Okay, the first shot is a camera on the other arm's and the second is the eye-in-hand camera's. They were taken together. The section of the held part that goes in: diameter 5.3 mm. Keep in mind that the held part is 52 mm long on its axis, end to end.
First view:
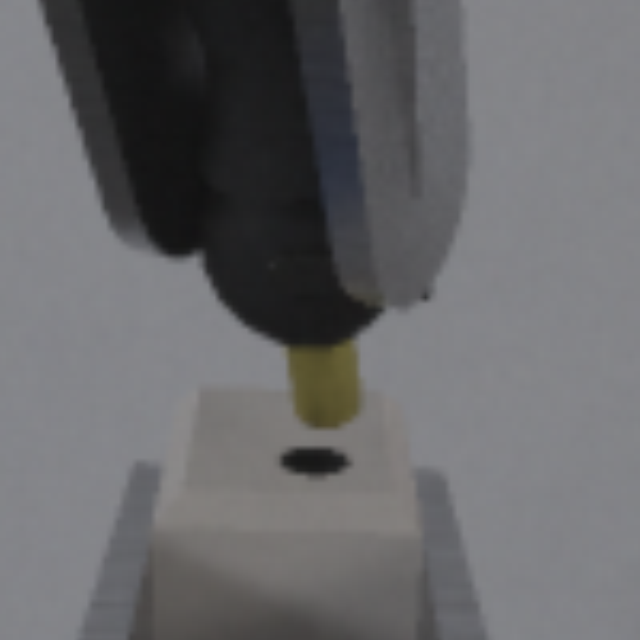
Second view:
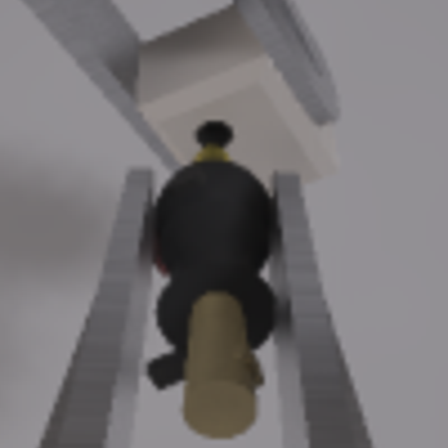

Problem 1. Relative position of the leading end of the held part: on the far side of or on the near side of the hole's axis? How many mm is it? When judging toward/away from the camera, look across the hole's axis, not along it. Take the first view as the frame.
far side, 1.0 mm

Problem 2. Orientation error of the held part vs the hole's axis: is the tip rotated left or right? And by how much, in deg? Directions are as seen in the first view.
right, 7°

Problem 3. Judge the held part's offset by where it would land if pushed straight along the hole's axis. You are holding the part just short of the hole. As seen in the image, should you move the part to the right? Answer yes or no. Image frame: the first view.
No

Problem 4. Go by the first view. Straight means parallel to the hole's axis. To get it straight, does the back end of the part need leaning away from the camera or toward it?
Away from the camera
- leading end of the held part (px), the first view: (328, 408)
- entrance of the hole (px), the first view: (314, 461)
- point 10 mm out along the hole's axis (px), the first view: (318, 338)
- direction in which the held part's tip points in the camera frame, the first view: [0.11, 0.76, 0.64]
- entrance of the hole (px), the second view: (214, 135)
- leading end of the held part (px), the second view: (212, 162)
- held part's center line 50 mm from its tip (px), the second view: (219, 400)
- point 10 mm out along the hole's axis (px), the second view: (215, 186)
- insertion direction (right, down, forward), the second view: [-0.02, -0.74, 0.67]
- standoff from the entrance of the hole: 4.0 mm
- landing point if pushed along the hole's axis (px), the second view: (211, 142)
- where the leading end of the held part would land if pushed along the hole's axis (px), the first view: (326, 456)
